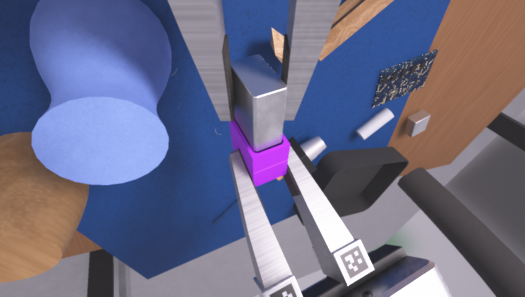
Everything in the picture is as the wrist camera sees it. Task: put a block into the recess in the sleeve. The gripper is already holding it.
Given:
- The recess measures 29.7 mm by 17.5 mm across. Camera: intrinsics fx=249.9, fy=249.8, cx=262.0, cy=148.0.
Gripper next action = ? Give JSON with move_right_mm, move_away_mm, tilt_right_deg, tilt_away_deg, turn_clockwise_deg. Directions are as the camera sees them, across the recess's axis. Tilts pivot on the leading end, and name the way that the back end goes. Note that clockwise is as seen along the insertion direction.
{"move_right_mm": 0.2, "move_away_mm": -0.1, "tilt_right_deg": 0, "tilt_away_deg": 0, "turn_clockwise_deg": 0}
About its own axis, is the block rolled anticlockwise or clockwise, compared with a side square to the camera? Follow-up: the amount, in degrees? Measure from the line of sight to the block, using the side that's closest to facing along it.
24.6° anticlockwise
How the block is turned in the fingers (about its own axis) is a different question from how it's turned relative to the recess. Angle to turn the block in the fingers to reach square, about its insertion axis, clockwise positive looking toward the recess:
+25.0°
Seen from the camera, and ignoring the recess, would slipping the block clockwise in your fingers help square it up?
Yes
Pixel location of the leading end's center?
(257, 128)
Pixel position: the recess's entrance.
(257, 129)
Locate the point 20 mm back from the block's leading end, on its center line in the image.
(257, 99)
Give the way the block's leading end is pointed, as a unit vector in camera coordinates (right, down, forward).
[-0.01, 0.62, 0.78]
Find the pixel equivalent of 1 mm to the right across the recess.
1.9
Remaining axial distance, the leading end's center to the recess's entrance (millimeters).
0 mm
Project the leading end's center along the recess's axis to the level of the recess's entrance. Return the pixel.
(257, 129)
